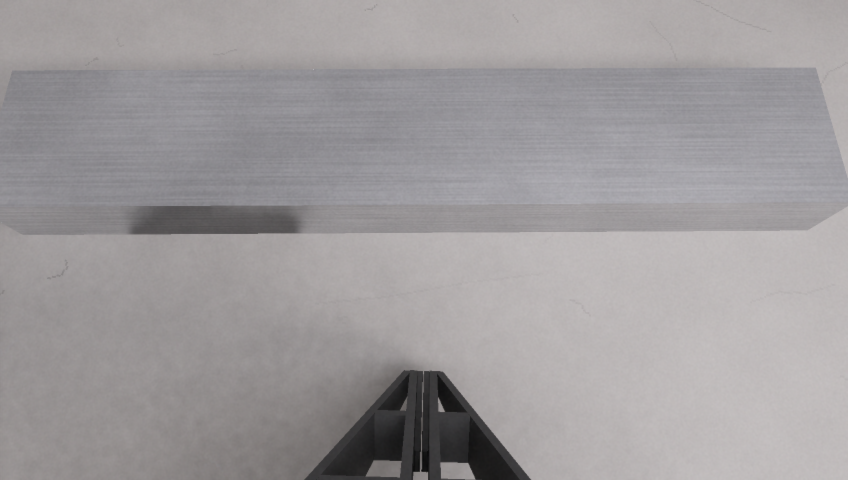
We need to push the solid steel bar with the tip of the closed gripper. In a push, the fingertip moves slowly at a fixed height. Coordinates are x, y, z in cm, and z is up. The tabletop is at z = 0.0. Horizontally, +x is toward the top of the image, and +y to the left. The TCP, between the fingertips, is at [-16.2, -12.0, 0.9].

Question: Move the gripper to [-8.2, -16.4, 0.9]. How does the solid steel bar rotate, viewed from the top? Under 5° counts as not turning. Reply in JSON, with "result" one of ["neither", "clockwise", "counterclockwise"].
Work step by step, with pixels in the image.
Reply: The push goes from [423, 380] to [566, 110].
In the image, it goes mostly up.
The center of mass is at [416, 151].
The push's line passes right of the center of mass.
Pushing up, right of the center of mass, turns it counterclockwise.
Answer: {"result": "counterclockwise"}

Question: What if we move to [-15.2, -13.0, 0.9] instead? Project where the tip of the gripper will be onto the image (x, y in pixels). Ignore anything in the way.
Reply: [459, 340]
